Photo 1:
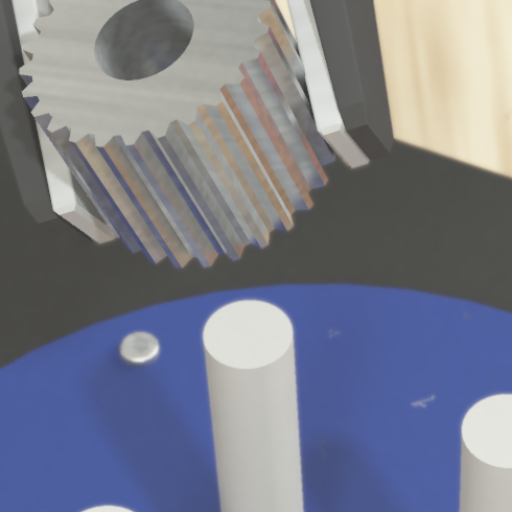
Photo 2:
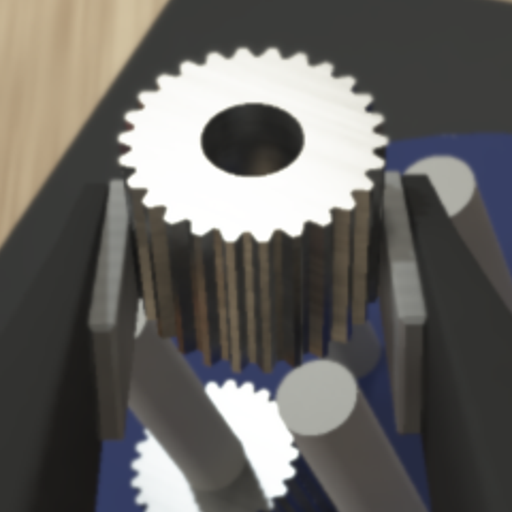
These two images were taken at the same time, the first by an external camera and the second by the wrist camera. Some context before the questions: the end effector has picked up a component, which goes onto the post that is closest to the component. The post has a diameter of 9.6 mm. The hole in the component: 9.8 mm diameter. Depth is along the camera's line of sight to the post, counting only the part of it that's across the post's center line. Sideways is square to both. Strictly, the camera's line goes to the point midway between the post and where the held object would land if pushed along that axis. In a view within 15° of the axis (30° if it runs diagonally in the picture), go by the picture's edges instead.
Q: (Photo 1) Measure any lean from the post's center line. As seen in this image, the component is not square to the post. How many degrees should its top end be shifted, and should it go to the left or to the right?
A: 17 degrees, to the right

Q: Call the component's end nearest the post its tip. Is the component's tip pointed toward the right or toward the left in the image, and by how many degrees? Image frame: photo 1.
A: Toward the right, 17°

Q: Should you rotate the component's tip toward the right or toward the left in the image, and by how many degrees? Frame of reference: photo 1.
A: Toward the left, 17°

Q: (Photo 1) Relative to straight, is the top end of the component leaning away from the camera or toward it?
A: It leans 5 degrees toward the camera.

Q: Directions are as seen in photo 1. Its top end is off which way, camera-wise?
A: Toward the camera.

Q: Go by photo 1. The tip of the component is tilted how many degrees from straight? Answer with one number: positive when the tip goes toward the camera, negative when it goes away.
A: -5°

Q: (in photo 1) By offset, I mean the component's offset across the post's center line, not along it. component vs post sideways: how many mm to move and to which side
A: 1.6 mm, right

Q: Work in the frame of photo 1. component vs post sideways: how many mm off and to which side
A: 1.6 mm, left
